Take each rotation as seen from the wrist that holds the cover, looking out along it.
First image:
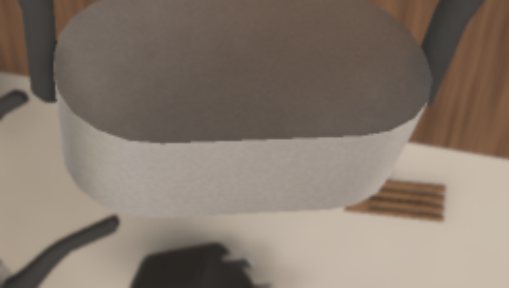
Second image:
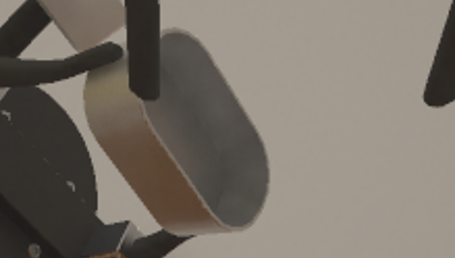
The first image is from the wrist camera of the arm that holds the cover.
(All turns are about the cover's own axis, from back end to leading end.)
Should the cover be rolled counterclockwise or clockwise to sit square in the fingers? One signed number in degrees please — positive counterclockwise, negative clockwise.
-4
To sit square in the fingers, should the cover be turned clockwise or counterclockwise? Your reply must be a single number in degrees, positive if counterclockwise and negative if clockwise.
-4
